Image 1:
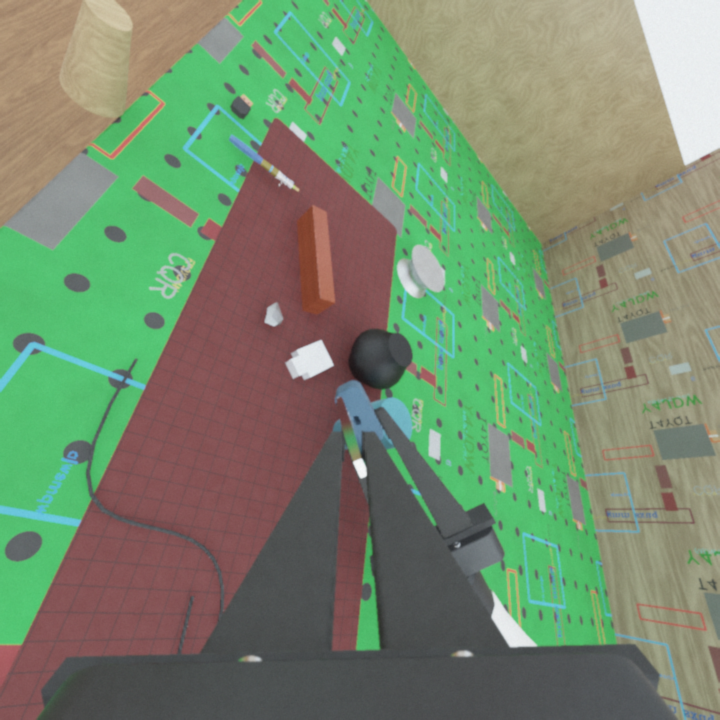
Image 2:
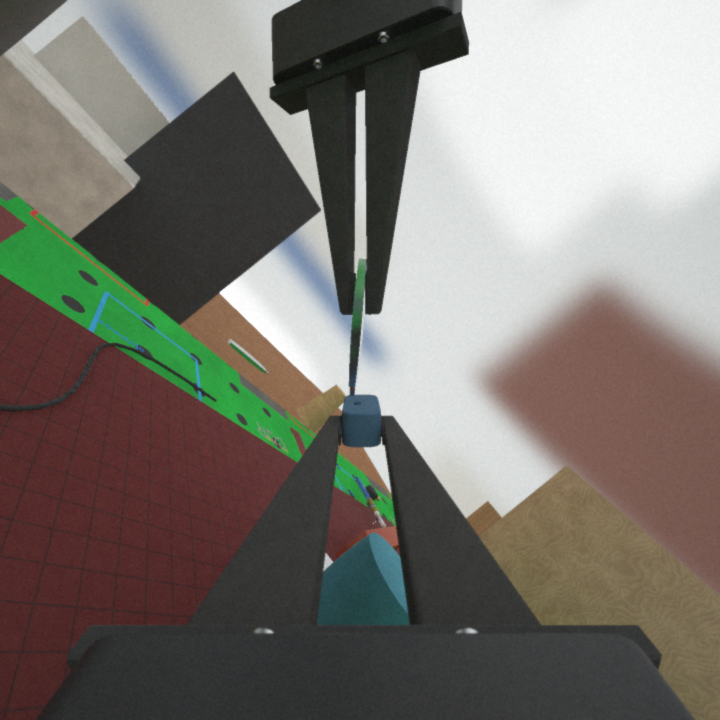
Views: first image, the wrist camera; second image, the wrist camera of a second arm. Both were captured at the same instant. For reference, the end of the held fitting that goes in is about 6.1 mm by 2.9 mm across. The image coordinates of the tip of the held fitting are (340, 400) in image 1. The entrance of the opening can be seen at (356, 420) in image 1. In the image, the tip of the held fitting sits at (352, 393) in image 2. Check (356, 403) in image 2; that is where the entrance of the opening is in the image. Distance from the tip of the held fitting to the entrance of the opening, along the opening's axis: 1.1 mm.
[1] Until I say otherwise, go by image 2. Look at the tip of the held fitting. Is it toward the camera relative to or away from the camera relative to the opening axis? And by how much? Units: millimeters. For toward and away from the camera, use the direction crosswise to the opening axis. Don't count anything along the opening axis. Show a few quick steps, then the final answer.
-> Image 2: tip at (352, 393), opening at (356, 403)
Image 1: tip at (340, 400), opening at (356, 420)
Let g be the gap along the axis, d the offset away from image 2's camera, and s the offset to the right in image 2
s ≈ -2.5 mm
In image 2 it looks 5.1 mm out along the axis: 0.97 g + 0.24 d = 5.1
In image 1 it looks -13.1 mm out along the axis: 0.35 g - 0.84 d - 0.4 s = -13.1
Solving: g = 1.0 mm, d = 17.2 mm
=> Away, 17.2 mm
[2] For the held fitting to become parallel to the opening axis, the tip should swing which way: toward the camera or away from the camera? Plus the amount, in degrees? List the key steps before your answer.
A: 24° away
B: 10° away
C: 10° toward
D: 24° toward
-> If it were straight, the held fitting would be seen about 78° from end-on
It's seen about 68° from end-on
Its tail end leans 78 - 68 = 10° toward the camera, so its tip points away from the camera
=> C
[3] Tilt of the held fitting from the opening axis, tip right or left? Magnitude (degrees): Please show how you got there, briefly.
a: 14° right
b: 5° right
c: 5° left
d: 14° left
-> Tip at (352, 393)
50 mm back along its center line: (359, 304)
If it were straight, that would be at (351, 303)
The difference has a component of 7.5 px right
At about 1.88 px/mm, that's 7.5 / 1.88 = 4.0 mm
Its tail end leans asin(4.0 / 50) = 5° that way, so its tip points left
=> c
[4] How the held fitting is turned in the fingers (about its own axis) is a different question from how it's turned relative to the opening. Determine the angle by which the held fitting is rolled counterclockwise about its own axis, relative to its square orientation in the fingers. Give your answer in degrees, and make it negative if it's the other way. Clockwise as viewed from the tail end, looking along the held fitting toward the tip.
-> 21
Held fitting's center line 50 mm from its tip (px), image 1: (352, 440)
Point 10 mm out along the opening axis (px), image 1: (357, 426)
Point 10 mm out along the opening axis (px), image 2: (356, 383)
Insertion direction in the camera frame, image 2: [0.00, 0.99, 0.12]
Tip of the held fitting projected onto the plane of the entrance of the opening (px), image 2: (352, 395)
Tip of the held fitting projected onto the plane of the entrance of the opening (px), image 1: (340, 399)
